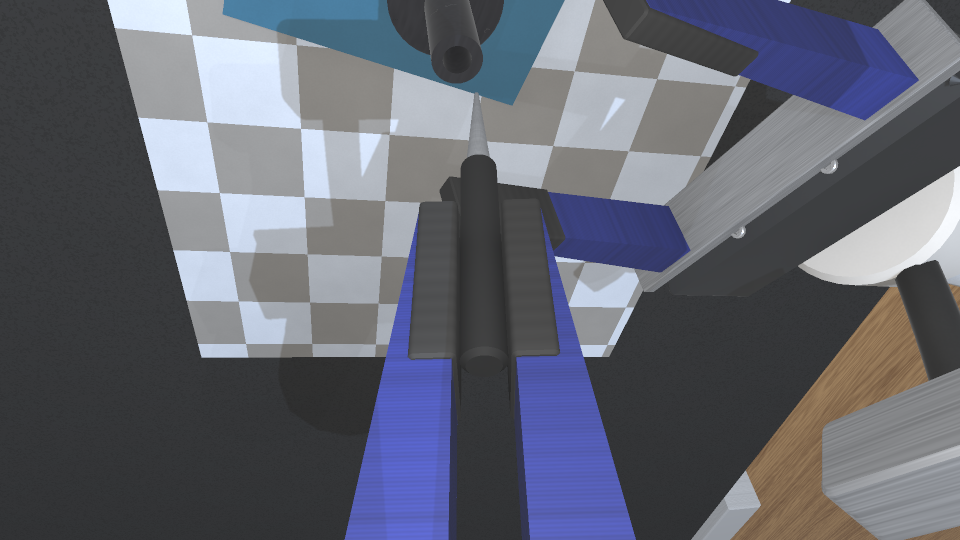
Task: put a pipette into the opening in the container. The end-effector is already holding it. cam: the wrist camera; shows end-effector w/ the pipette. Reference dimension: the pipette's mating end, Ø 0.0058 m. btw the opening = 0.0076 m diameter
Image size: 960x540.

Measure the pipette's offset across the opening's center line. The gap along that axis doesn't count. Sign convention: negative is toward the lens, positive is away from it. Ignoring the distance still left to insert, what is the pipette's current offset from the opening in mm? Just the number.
7.3
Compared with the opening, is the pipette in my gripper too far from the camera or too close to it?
It's too far from the camera.
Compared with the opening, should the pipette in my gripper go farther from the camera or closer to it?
It should go closer to the camera.
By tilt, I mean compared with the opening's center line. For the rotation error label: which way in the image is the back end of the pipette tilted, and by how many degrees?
Left, 6°
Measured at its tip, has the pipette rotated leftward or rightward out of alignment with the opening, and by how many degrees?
Rightward, 6°
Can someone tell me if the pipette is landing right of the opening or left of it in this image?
It's landing right of it.
